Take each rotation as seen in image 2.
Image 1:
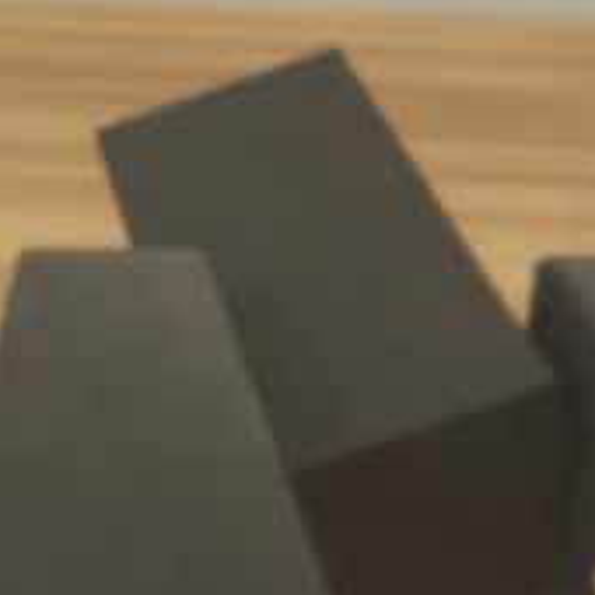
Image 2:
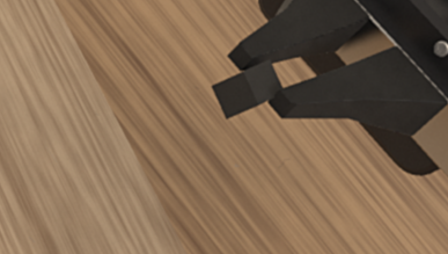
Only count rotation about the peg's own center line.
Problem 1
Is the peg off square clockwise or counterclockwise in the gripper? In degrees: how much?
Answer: clockwise, 19 degrees

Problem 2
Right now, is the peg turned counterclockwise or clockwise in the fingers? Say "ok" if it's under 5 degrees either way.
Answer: clockwise
